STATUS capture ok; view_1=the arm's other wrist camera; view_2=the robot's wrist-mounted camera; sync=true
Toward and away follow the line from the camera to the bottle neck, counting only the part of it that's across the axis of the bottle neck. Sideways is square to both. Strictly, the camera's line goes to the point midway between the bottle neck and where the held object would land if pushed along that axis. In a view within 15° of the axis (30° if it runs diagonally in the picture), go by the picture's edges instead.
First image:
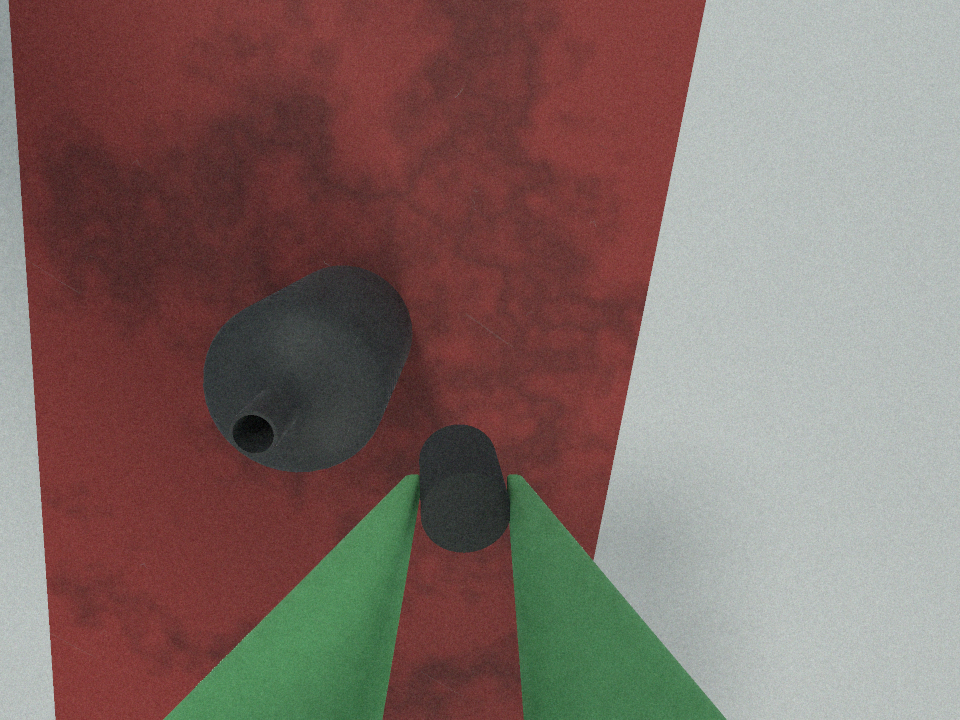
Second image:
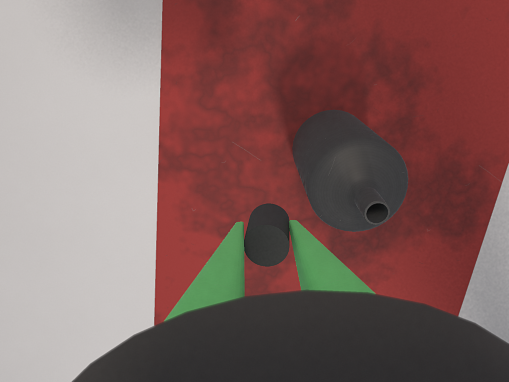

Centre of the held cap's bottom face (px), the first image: (457, 459)
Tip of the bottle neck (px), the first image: (253, 434)
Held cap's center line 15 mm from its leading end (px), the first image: (463, 497)
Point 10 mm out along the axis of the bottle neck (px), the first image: (235, 453)
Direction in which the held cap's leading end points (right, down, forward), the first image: [-0.10, -0.31, 0.95]
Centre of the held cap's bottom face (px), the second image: (269, 222)
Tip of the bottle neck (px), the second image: (377, 213)
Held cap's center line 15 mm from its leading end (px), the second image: (267, 238)
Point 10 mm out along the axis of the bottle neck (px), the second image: (384, 223)
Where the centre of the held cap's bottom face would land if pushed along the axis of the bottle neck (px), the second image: (268, 212)
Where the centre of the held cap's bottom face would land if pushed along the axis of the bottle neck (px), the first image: (459, 441)
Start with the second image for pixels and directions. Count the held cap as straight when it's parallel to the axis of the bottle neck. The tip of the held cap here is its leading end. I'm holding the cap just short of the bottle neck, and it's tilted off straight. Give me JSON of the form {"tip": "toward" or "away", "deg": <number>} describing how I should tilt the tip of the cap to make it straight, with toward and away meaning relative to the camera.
{"tip": "toward", "deg": 4.4}
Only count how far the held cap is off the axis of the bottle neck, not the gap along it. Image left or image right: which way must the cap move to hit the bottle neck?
Image right
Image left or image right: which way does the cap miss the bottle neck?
Image left
